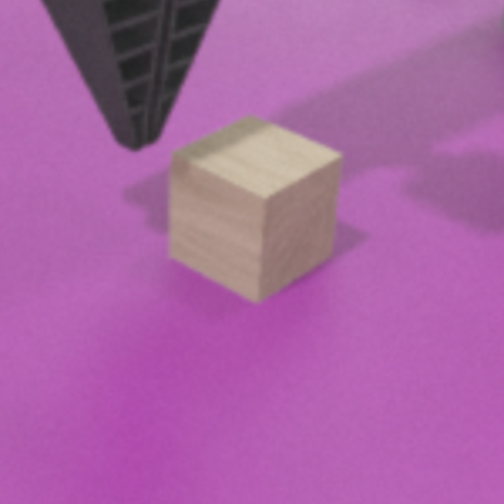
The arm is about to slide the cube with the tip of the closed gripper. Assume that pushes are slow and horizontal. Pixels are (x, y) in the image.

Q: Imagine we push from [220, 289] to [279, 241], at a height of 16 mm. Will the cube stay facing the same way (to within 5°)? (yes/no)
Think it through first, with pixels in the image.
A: In the image, it goes mostly right.
The center of mass is at [254, 206]. Projected to the push's height, it's at [253, 213].
The push's line passes below the center of mass.
Pushing right, below the center of mass, turns it counterclockwise.
Answer: no
